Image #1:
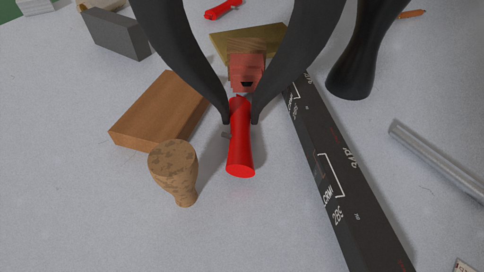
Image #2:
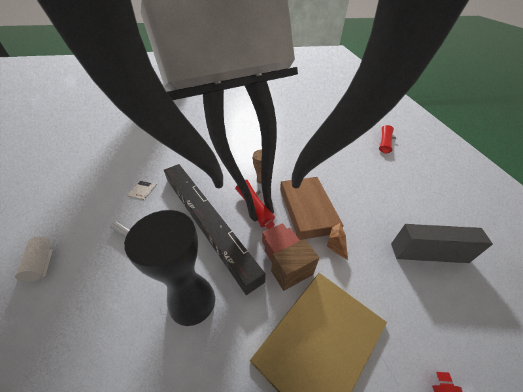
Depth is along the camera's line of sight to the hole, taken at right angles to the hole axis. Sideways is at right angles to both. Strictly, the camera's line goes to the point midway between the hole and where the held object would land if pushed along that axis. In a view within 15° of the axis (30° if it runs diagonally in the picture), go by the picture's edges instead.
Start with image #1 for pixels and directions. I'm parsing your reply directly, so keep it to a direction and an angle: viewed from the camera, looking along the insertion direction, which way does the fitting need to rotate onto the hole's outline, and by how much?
counterclockwise 28°

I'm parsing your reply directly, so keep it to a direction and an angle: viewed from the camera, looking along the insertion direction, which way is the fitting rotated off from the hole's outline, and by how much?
clockwise 28°

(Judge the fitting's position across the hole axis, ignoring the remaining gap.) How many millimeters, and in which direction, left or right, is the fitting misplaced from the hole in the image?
4.9 mm, left

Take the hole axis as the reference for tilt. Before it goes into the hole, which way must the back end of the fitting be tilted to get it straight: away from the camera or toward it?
The back end must be tilted 2° away from the camera.

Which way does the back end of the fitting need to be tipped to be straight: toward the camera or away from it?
The back end needs to be tipped away from the camera.

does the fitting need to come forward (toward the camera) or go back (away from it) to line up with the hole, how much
forward, 5.1 mm

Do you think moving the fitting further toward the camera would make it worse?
No

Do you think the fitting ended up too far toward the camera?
No
